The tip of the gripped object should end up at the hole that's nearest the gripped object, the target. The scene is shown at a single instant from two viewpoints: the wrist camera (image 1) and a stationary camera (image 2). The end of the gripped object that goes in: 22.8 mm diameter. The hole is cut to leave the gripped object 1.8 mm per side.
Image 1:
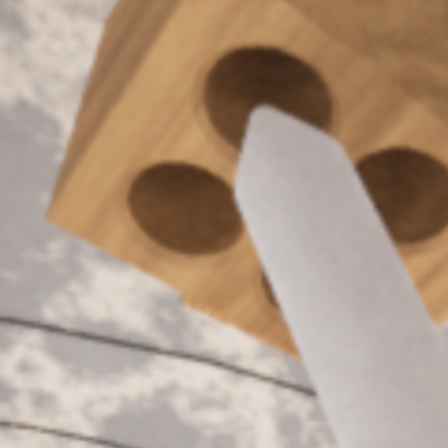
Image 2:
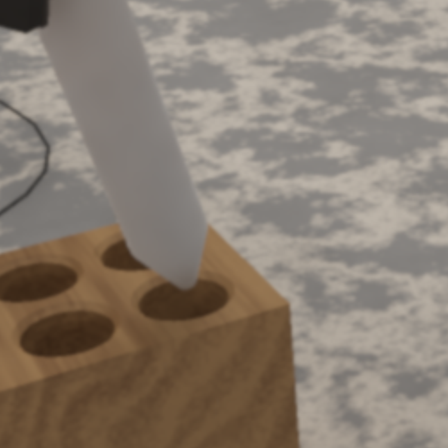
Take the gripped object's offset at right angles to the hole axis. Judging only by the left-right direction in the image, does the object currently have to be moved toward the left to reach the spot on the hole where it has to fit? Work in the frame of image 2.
Yes
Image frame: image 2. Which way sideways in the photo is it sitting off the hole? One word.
right
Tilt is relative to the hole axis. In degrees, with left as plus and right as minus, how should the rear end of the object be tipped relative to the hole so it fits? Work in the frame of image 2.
-11°
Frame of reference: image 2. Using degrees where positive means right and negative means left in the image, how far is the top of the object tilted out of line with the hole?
-11°
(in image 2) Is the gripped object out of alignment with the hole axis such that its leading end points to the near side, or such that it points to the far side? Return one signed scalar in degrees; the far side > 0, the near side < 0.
19
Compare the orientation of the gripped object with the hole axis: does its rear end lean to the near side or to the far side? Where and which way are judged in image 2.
Near side
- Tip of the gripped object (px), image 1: x=264, y=119
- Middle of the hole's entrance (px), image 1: x=267, y=113
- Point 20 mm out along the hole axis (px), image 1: x=257, y=177
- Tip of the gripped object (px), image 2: x=186, y=281
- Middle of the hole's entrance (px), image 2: x=183, y=294
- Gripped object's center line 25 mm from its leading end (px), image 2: x=163, y=223
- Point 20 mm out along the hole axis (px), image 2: x=177, y=232
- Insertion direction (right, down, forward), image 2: [0.04, 0.94, 0.34]
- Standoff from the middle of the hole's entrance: 4.4 mm
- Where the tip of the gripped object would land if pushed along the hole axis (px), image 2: x=188, y=295
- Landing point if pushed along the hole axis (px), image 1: x=266, y=105
